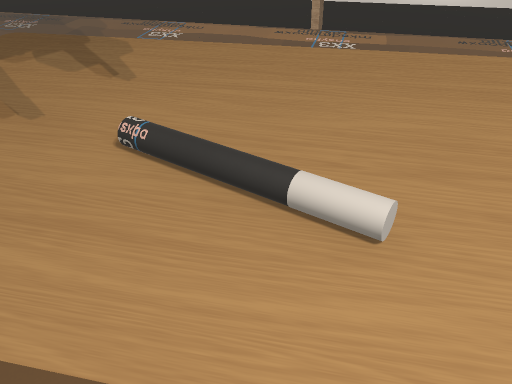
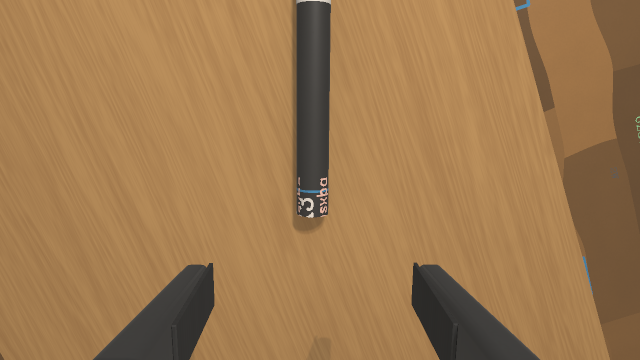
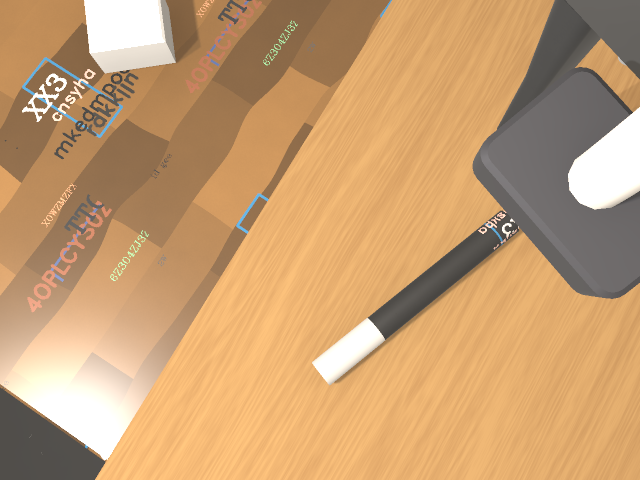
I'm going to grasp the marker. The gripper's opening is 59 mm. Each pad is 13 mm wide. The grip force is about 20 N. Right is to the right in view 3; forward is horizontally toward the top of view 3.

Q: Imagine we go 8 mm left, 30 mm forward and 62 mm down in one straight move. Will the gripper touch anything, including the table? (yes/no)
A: no
